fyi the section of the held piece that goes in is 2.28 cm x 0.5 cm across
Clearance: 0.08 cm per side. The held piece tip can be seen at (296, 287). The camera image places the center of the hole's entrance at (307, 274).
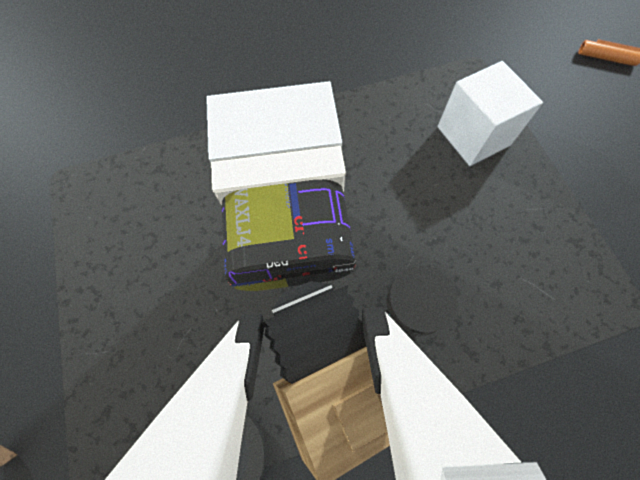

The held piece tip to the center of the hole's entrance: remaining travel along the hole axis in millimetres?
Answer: 7 mm
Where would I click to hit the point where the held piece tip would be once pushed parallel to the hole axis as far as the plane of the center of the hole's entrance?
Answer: (294, 267)
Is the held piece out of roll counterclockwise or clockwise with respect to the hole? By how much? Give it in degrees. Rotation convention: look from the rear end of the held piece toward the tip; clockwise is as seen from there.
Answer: 13° clockwise
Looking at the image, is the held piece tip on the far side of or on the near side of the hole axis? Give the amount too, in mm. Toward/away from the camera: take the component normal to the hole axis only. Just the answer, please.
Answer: 10 mm to the near side
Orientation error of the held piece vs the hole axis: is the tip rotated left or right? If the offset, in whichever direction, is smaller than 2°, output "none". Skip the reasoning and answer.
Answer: left
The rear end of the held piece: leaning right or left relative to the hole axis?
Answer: right
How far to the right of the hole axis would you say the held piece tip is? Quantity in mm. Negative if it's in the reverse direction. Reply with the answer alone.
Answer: -5
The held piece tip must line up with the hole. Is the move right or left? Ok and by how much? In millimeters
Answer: 5 mm right
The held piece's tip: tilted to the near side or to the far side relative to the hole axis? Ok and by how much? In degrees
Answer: 13° to the near side
